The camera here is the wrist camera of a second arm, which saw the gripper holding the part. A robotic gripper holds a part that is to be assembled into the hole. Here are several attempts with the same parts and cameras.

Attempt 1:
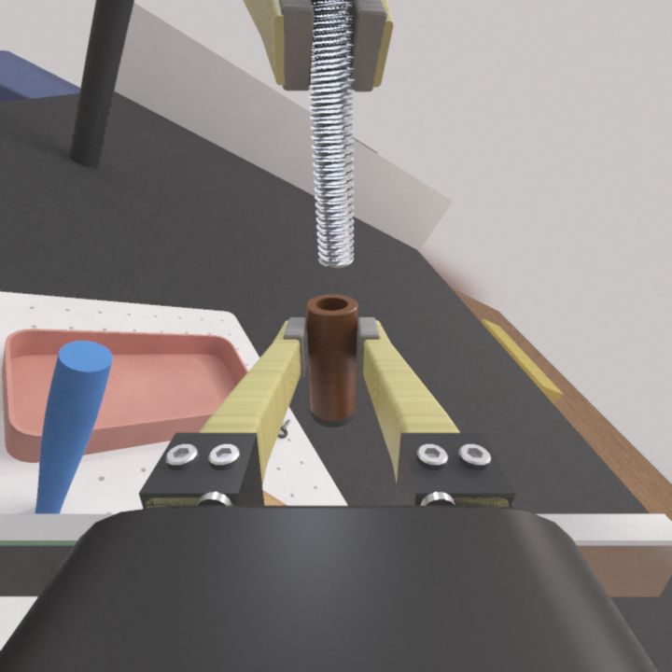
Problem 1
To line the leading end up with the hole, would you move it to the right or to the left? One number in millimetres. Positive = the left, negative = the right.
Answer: 1.7

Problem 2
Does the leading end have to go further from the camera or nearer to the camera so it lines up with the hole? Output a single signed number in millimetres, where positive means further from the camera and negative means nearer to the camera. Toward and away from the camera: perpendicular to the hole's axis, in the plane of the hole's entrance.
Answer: 8.4
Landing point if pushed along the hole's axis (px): [336, 313]

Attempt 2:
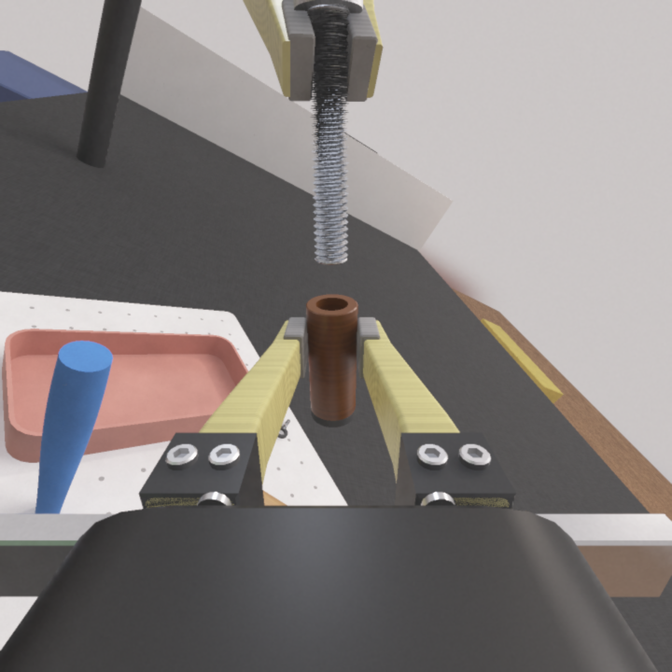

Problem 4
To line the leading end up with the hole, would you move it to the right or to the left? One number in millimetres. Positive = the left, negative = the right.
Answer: 0.0

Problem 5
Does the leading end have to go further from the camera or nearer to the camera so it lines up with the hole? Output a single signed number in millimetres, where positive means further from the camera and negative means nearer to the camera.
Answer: 0.0
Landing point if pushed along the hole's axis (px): [331, 303]

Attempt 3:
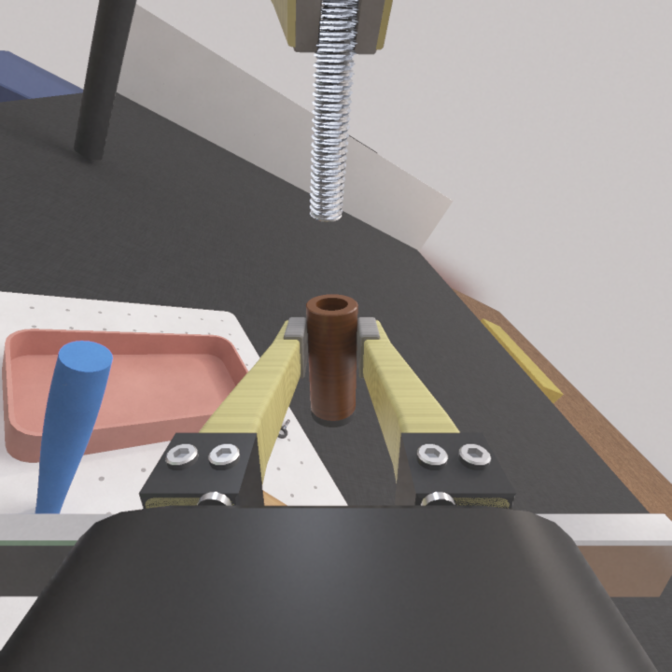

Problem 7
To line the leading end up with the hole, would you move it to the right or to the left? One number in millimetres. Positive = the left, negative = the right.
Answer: -1.8

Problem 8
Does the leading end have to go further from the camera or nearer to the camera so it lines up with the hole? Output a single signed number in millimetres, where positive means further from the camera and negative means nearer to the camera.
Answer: -10.1
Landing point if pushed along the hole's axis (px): [327, 293]

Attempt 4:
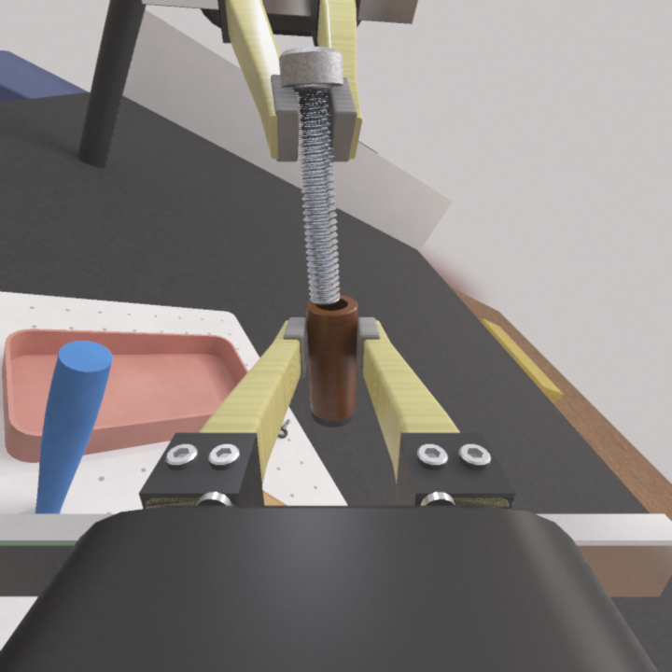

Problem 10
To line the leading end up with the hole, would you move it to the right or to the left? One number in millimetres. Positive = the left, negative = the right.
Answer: -2.7

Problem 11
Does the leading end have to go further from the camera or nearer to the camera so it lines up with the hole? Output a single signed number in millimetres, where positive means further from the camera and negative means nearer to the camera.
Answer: -3.5
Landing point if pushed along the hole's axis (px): [325, 300]

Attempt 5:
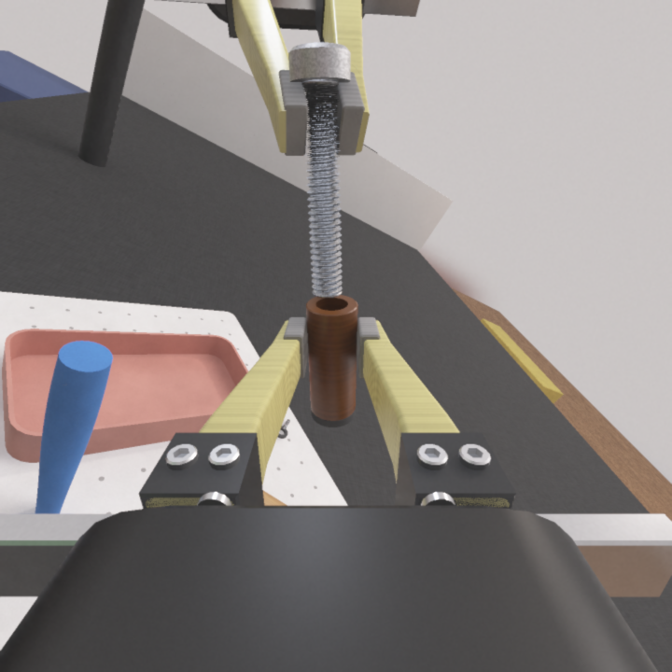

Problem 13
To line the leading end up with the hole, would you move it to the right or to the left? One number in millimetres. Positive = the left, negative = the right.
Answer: -1.7

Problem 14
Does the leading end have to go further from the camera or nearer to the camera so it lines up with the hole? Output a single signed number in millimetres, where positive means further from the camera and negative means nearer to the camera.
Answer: -6.3
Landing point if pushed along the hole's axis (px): [327, 297]

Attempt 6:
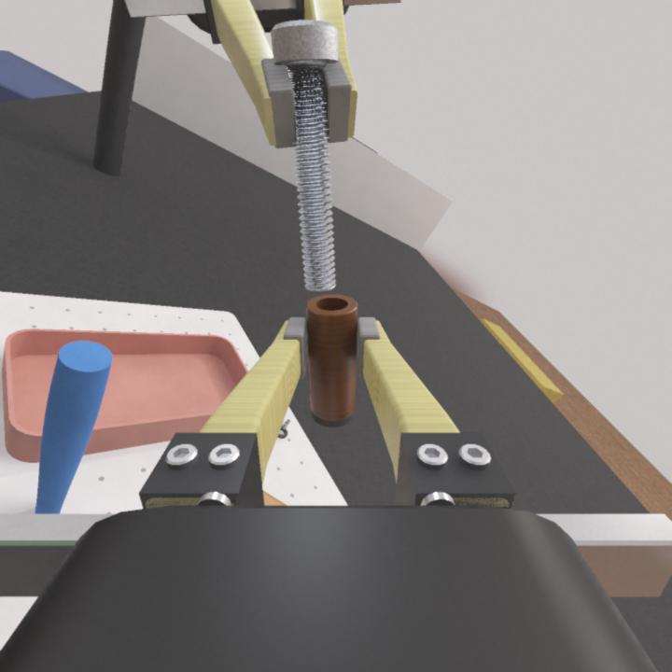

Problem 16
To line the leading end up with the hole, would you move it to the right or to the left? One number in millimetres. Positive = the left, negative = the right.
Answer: -4.3

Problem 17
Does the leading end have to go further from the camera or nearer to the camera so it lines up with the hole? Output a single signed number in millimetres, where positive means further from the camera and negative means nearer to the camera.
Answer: -3.5
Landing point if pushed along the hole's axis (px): [320, 300]

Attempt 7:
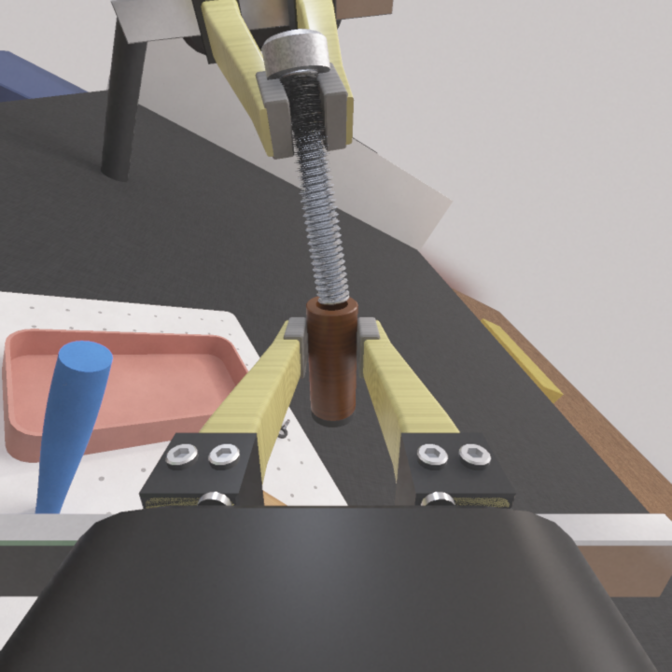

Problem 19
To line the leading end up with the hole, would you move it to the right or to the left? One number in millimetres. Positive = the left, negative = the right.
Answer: 0.8

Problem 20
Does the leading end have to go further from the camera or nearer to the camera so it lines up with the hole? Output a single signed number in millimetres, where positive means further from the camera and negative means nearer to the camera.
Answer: 4.3
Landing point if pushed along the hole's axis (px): [334, 308]

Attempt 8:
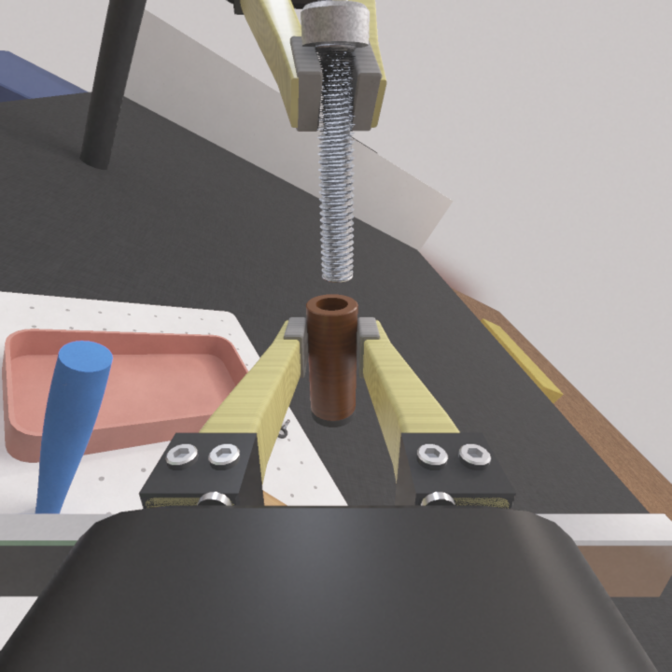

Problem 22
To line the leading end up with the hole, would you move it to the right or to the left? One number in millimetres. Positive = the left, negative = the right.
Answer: 2.2

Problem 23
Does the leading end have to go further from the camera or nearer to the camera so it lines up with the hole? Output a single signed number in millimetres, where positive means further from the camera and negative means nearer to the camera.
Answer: -3.6
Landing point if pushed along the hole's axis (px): [337, 300]
